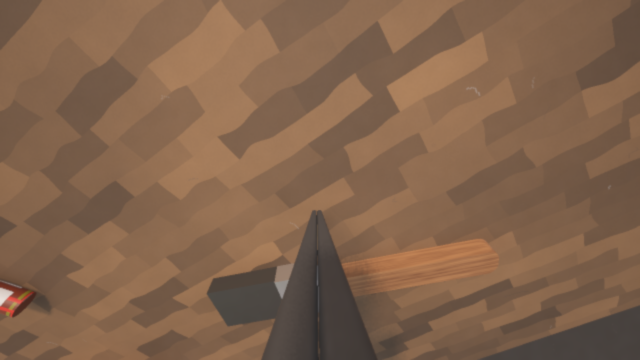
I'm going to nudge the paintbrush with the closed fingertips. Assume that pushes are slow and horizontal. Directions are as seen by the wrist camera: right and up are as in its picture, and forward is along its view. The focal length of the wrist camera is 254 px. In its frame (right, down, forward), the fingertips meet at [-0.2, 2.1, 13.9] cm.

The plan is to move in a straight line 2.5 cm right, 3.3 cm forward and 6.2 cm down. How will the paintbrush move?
It slides, and turns clockwise by about 20° (seen from above).

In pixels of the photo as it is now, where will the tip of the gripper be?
[354, 302]

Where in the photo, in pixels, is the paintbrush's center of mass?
[330, 283]

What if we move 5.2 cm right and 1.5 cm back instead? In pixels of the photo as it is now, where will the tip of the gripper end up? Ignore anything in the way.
[421, 222]

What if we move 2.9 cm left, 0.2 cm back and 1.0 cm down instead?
[263, 236]
